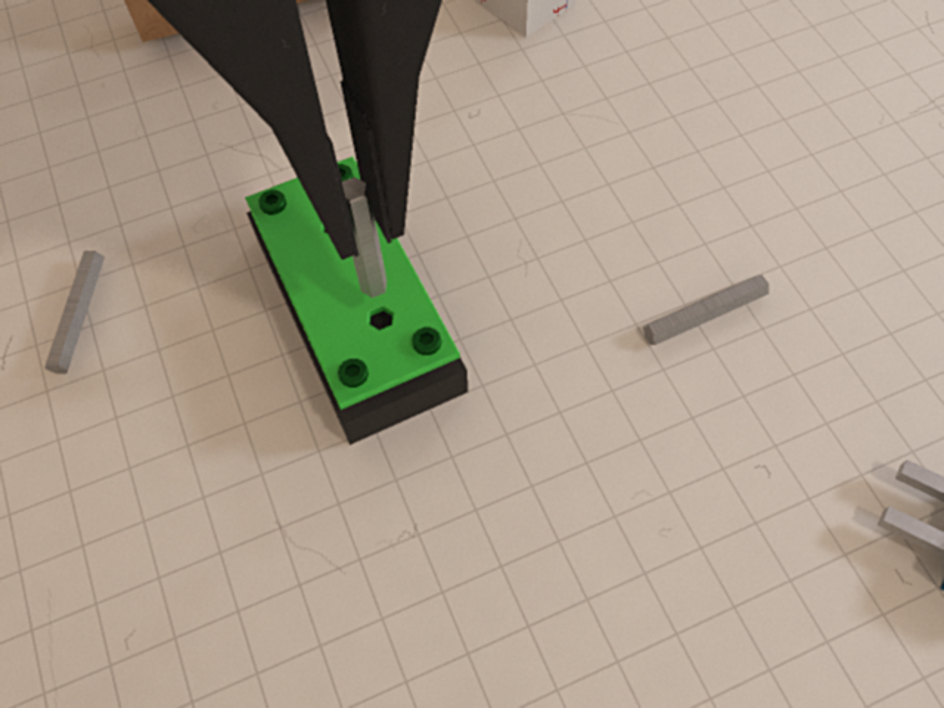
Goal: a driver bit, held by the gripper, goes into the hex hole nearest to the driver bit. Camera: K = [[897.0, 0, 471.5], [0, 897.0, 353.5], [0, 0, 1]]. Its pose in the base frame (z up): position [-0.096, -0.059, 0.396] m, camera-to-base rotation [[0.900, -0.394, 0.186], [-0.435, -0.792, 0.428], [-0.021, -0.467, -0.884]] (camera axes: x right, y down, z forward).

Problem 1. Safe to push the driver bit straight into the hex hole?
Yes. It's lined up and straight, so slide it straight in.

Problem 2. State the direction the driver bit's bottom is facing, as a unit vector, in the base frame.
[0.00, 0.00, -1.00]

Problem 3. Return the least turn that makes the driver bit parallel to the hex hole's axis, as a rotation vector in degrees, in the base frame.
[0, 0, 0]

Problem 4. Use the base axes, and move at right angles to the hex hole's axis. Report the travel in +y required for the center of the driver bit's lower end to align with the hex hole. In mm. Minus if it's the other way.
0

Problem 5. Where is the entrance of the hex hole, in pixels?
x=380, y=317

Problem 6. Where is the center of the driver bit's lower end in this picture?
x=374, y=287

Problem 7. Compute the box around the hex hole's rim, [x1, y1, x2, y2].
[368, 306, 393, 329]

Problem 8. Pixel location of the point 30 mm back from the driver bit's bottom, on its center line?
x=354, y=198

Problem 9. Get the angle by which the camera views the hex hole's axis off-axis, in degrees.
31 degrees

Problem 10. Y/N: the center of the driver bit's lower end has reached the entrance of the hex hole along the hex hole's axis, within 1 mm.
no

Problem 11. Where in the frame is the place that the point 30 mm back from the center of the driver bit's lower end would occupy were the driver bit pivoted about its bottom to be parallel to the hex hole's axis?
x=354, y=198

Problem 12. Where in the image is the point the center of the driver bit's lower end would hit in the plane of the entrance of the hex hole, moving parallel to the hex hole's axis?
x=381, y=317
